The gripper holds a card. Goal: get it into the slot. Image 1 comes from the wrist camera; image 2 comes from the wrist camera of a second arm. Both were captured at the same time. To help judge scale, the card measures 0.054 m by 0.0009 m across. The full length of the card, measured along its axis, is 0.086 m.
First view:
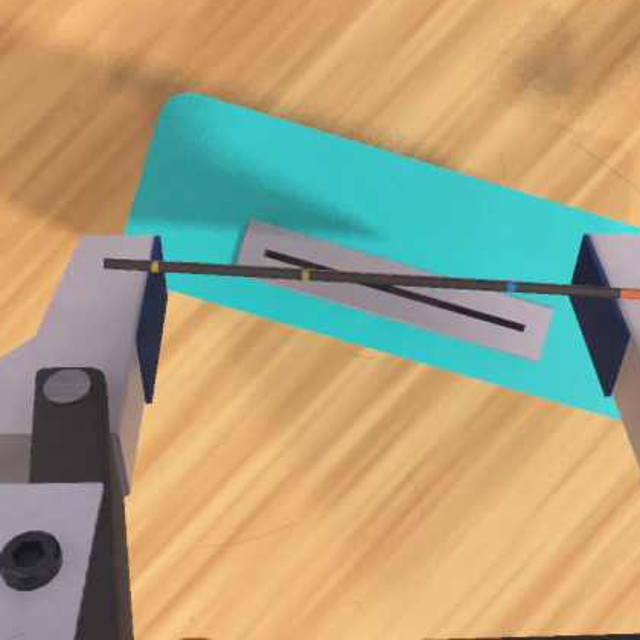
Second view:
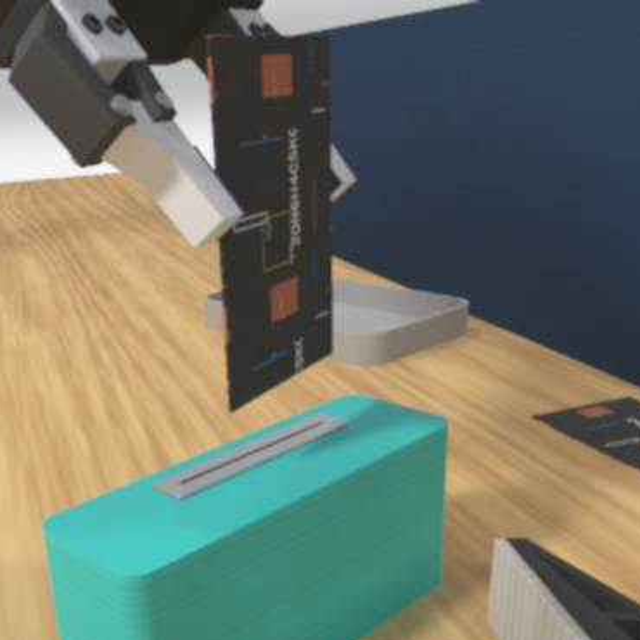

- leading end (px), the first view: (346, 273)
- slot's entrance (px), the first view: (395, 290)
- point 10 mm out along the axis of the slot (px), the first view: (401, 292)
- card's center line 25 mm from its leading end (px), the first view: (358, 274)
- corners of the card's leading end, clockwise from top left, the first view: (203, 262), (485, 279), (485, 284), (203, 267)
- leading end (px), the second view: (285, 380)
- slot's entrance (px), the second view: (256, 450)
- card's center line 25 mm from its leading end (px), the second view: (282, 290)
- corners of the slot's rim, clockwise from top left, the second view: (180, 481), (319, 422), (323, 423), (184, 483)
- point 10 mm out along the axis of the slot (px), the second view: (255, 416)
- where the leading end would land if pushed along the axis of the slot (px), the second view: (287, 438)
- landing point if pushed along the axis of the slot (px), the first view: (340, 272)
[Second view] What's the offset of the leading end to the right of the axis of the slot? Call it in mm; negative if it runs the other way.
+8.5
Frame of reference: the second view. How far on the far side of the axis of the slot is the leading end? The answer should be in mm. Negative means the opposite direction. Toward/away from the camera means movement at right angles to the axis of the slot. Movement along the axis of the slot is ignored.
+7.9
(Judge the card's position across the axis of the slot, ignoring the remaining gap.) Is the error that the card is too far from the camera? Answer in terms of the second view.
Yes
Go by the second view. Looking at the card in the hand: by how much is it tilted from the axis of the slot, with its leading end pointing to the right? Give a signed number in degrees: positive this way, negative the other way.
0
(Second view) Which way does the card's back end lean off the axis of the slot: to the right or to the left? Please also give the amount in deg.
0 degrees
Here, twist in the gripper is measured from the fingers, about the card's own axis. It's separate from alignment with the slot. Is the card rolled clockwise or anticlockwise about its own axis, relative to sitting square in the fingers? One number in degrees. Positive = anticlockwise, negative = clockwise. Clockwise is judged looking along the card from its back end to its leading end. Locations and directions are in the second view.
-4
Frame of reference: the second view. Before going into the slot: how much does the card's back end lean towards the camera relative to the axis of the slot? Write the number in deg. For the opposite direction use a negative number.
0
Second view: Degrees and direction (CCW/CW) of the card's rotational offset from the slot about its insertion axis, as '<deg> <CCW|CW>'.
13 CCW
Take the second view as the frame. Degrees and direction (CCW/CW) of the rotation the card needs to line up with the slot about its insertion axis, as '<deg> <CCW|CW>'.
13 CW
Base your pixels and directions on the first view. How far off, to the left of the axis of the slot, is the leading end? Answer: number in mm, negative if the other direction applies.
+11.0
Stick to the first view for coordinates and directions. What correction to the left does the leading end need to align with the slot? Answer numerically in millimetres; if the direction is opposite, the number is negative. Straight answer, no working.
-11.0
